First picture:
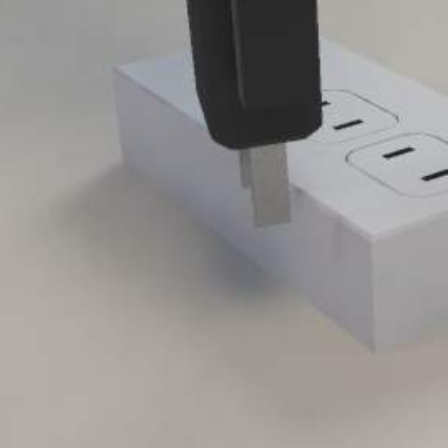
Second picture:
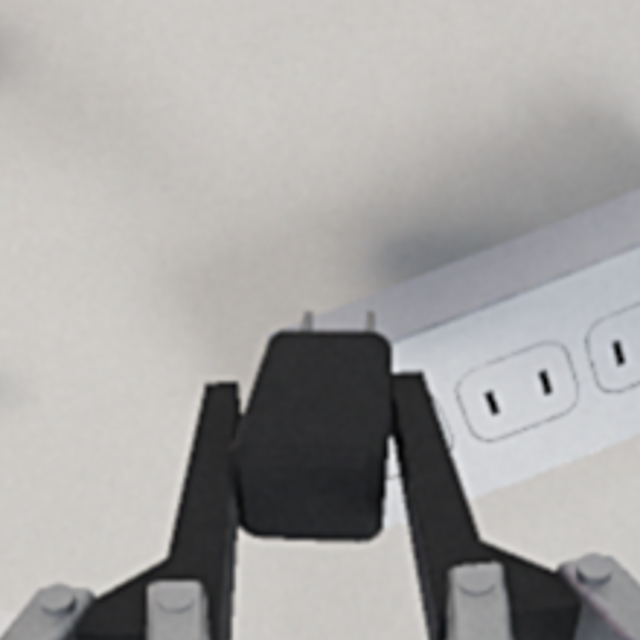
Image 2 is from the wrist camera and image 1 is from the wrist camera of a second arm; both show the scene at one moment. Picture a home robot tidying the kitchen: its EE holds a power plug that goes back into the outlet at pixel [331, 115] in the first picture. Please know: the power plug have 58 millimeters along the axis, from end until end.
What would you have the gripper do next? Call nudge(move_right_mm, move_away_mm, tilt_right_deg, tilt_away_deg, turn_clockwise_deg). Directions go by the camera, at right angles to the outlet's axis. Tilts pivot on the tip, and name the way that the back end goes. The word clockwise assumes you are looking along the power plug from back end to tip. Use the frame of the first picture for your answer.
nudge(13.5, 42.3, 0, 9, -20)
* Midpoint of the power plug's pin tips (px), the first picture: (266, 204)
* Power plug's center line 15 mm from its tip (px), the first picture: (260, 133)
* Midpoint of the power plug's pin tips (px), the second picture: (340, 324)
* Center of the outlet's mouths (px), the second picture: (518, 393)
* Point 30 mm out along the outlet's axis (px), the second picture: (553, 477)
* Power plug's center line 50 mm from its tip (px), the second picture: (311, 472)
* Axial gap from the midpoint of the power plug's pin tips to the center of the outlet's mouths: 1.2 mm
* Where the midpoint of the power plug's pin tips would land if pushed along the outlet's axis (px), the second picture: (339, 321)
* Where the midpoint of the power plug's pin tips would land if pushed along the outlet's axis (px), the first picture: (266, 210)
